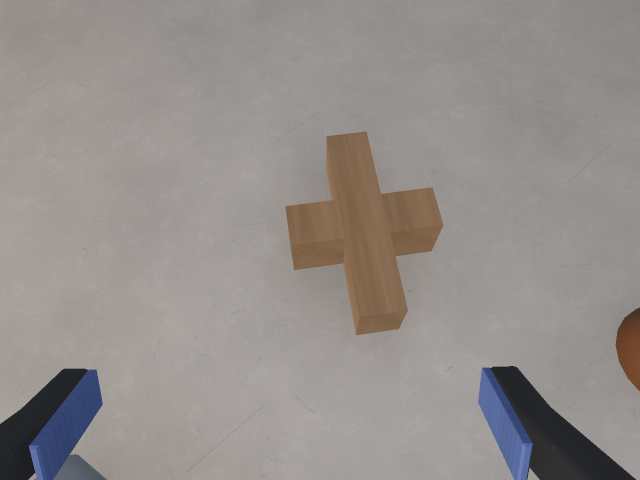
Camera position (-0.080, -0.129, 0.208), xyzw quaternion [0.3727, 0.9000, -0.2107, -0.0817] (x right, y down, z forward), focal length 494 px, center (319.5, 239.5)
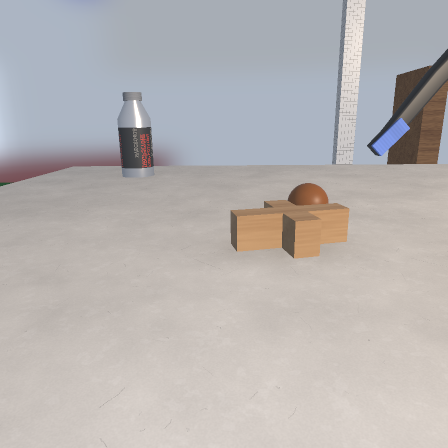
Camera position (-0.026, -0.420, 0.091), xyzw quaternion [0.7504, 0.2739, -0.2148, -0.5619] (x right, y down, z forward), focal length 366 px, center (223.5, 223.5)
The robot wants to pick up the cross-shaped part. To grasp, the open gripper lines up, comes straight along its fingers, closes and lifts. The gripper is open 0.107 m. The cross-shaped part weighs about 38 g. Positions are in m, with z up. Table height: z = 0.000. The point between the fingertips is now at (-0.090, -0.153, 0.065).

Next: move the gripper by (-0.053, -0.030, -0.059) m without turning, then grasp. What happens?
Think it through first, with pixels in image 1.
Open fingertips: (216, 273) and (459, 271)
Their height above the table: 0.005 m
Way in: clear.
The fingers overlap it by 0.033 m from their tips.
Width at the pads: 0.019 m
Once gripped, the pads press on it head-on.
Weight: about 38 g
Center of mass: (361, 229)
The pads can hold that.
Answer: It's held firmly, and lifts cleanly.
